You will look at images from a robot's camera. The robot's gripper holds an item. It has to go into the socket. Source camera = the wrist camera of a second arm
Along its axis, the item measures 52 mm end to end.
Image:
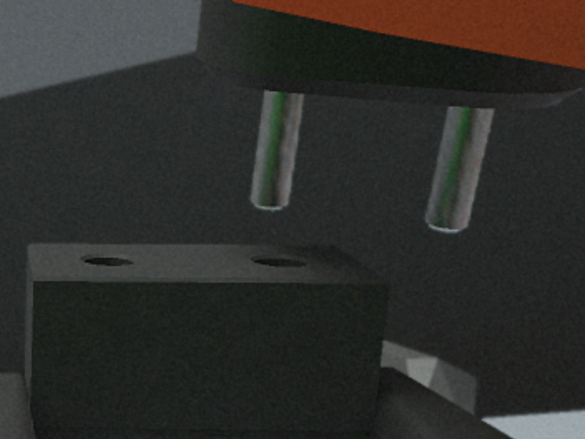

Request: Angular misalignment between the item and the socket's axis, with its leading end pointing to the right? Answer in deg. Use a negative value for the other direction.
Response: -3

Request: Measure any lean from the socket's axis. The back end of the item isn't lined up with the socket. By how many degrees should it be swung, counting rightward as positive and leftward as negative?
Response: -3°

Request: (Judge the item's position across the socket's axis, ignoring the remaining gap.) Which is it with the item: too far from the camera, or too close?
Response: Too far from the camera, 9.9 mm.

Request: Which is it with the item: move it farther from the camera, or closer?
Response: Move it closer to the camera, 9.9 mm.

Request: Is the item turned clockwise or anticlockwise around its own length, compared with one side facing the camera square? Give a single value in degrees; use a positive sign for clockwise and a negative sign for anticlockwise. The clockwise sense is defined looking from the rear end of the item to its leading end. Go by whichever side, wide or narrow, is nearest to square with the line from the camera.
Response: 1

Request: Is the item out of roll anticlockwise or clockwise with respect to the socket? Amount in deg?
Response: Clockwise, 21°

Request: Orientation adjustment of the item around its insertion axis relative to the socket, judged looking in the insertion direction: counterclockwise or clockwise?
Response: counterclockwise

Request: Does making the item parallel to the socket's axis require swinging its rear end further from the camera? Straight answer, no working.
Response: Yes
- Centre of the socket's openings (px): (194, 260)
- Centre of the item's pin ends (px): (354, 215)
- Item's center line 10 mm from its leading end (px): (369, 130)
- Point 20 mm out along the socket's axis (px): (206, 77)
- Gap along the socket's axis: 0.0042 m
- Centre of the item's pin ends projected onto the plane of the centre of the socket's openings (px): (350, 251)
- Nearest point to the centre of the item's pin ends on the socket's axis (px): (196, 223)
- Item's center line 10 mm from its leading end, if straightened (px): (364, 127)
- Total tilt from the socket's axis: 10°
